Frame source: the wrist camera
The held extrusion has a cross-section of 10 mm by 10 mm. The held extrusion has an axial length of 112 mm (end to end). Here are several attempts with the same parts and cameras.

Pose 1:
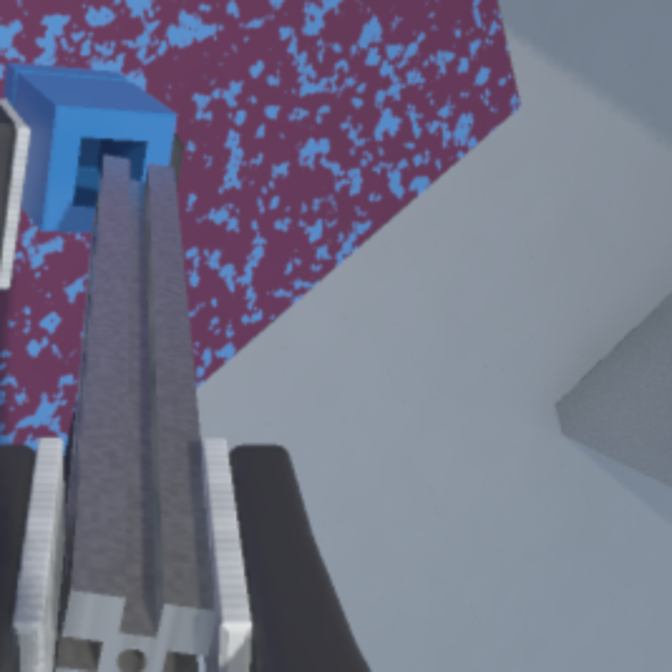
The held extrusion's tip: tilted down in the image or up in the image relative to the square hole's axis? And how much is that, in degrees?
3 degrees down

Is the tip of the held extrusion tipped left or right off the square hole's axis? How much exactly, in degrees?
20 degrees right

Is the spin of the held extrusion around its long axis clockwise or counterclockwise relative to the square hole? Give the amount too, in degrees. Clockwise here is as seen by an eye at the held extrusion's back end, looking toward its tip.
2 degrees clockwise

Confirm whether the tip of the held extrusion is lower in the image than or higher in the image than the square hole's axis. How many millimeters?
0 mm

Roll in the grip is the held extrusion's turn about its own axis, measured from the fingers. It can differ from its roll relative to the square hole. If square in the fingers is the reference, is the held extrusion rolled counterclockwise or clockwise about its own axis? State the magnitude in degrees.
10 degrees clockwise

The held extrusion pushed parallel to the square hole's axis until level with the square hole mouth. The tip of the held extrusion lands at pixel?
[109, 173]

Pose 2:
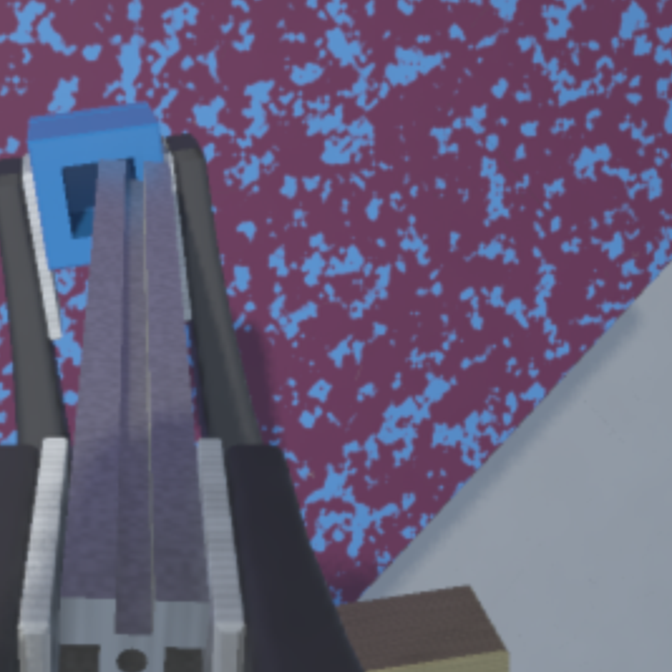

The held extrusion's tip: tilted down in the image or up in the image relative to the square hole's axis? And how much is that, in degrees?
6 degrees up

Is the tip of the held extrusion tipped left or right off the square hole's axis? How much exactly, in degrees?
3 degrees right

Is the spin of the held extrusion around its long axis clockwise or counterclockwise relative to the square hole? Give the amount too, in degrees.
10 degrees clockwise

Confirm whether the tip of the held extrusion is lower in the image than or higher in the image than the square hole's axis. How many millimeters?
1 mm higher

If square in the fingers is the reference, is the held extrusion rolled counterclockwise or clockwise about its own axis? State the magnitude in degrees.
2 degrees clockwise

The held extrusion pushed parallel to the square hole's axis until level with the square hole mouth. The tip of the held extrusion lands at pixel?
[132, 193]

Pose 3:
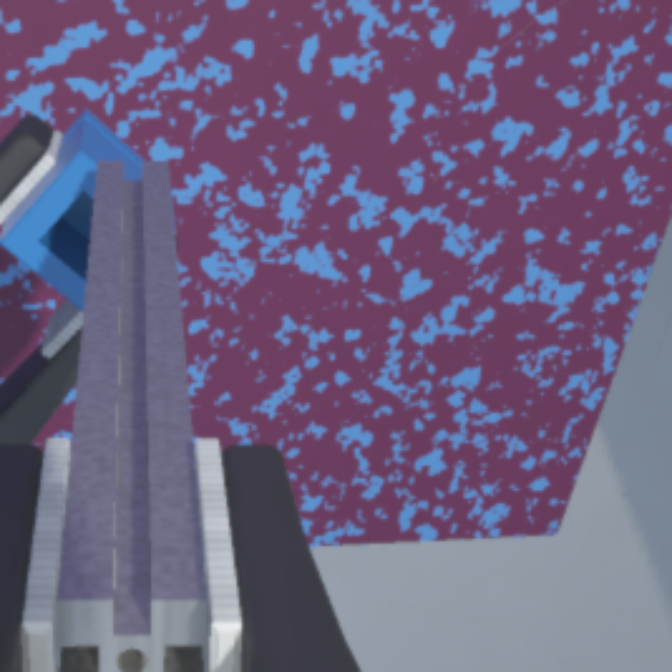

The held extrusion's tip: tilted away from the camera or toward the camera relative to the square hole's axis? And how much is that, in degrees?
0 degrees

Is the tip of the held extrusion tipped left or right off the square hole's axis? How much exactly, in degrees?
0 degrees

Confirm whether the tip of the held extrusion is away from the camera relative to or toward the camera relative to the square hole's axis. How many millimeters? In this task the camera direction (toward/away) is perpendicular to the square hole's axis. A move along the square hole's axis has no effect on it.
9 mm toward

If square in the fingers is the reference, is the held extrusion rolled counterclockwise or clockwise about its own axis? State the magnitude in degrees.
0 degrees

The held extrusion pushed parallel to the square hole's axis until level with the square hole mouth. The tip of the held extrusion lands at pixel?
[133, 181]

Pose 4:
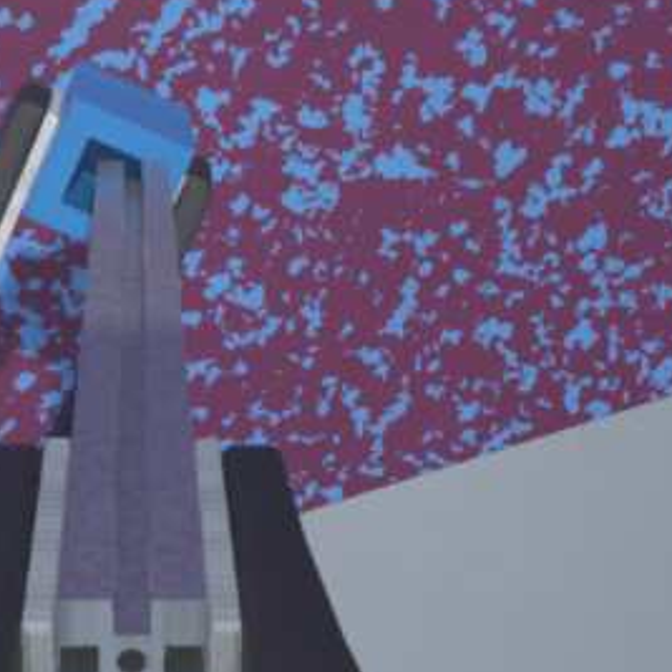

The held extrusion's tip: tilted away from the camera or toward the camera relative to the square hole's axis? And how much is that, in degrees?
0 degrees

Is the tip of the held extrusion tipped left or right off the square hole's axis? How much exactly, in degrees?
0 degrees

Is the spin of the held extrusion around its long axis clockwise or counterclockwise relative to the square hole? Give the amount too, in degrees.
24 degrees counterclockwise

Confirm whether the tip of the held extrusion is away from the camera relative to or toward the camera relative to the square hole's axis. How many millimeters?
1 mm away

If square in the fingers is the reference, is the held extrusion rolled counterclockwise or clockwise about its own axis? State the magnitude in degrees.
0 degrees

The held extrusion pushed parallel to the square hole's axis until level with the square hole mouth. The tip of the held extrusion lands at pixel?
[133, 192]

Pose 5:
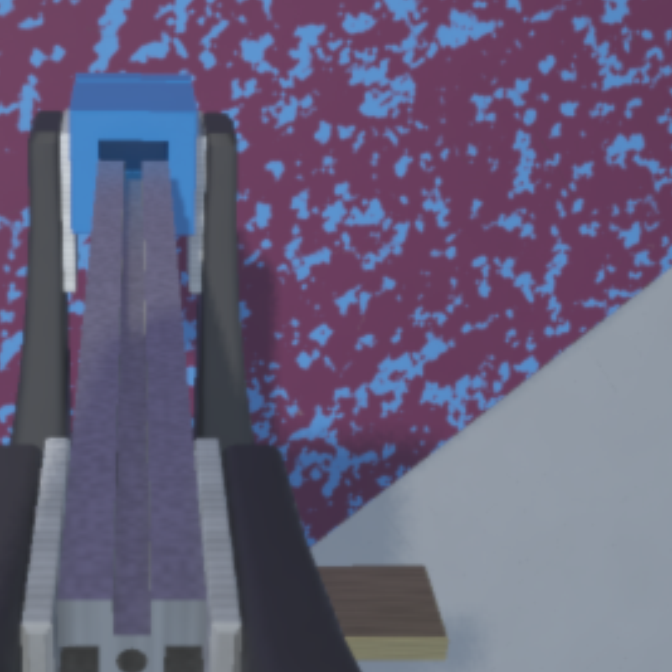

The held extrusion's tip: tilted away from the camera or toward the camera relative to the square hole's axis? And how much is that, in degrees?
0 degrees

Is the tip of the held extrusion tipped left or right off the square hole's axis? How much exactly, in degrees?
0 degrees

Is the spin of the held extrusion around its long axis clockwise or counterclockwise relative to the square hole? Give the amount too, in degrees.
0 degrees

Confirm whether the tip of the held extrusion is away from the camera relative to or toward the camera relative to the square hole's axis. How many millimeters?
0 mm

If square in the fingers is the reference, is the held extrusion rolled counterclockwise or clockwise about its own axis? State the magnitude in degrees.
0 degrees

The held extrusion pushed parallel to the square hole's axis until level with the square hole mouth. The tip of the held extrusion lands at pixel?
[133, 175]
